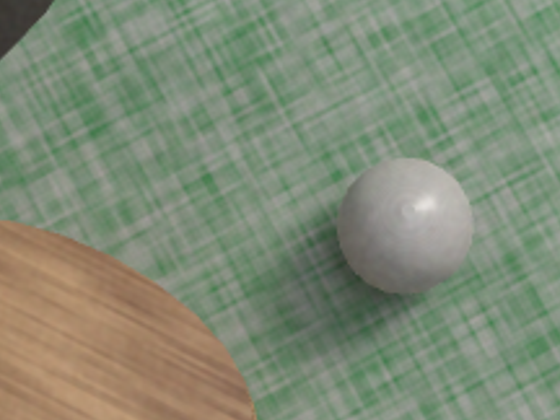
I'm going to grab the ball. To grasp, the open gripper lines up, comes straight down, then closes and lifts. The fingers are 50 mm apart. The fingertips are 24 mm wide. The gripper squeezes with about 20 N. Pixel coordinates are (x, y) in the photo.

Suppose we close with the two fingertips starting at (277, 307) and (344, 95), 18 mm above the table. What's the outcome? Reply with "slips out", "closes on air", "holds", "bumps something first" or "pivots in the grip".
slips out
